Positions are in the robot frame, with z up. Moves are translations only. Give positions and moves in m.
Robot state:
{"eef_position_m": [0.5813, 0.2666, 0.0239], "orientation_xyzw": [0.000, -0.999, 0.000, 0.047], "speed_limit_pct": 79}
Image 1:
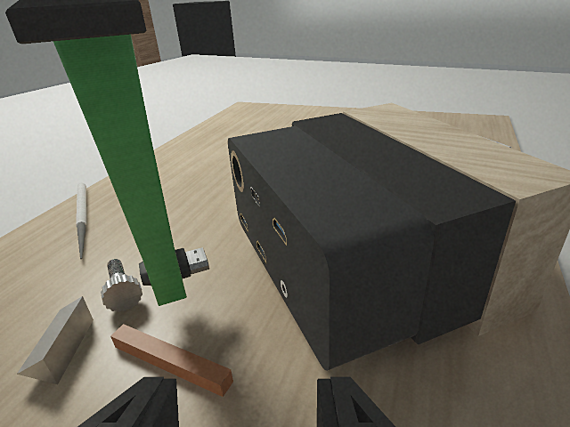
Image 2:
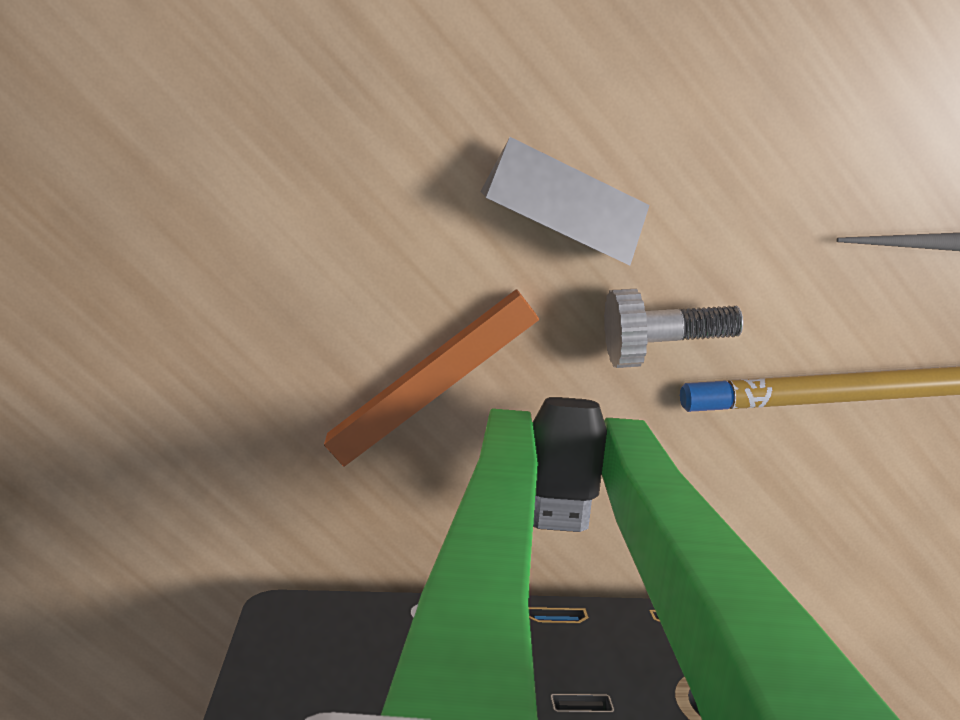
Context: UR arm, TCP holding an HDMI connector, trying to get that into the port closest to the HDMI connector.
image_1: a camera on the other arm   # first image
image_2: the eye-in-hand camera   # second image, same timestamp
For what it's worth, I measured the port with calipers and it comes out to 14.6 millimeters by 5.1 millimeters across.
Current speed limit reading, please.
79%
